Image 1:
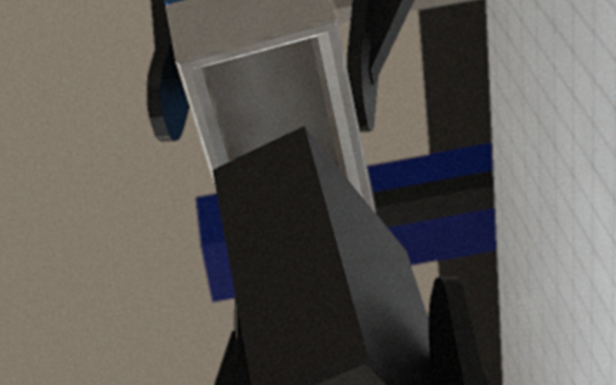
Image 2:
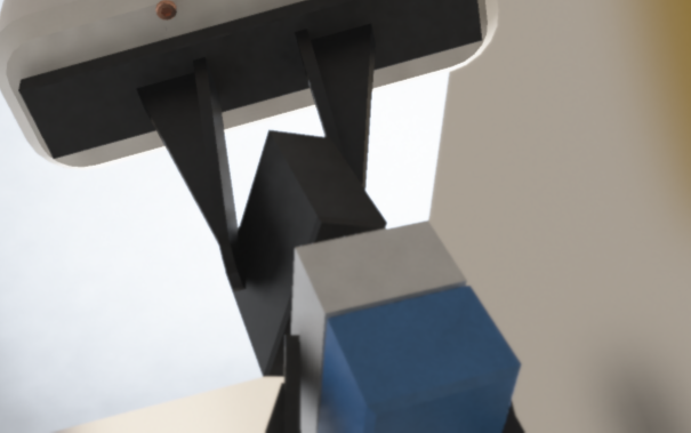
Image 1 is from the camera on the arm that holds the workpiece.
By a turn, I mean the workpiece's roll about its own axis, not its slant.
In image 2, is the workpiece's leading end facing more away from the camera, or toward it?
toward
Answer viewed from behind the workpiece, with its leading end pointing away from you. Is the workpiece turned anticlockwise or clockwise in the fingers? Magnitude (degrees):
31 deg anticlockwise
